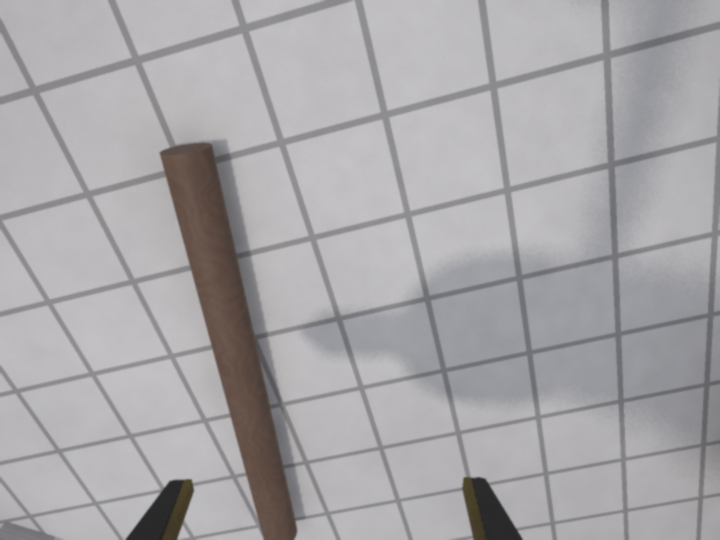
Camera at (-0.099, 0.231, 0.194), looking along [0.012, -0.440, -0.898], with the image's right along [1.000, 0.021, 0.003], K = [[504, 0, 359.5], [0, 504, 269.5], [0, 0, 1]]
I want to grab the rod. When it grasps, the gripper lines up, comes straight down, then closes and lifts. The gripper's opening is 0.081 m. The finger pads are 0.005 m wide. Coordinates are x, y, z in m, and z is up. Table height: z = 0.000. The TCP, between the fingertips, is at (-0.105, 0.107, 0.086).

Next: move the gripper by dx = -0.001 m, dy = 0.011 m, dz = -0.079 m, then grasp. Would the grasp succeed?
No

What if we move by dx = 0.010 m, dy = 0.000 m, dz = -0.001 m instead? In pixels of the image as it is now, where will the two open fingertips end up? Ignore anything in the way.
(226, 482) and (493, 481)

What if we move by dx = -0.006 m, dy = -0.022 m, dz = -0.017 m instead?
(199, 489) and (430, 487)

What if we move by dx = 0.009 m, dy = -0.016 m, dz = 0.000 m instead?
(228, 520) and (485, 518)

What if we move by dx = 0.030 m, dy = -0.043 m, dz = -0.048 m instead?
(309, 464) and (500, 462)
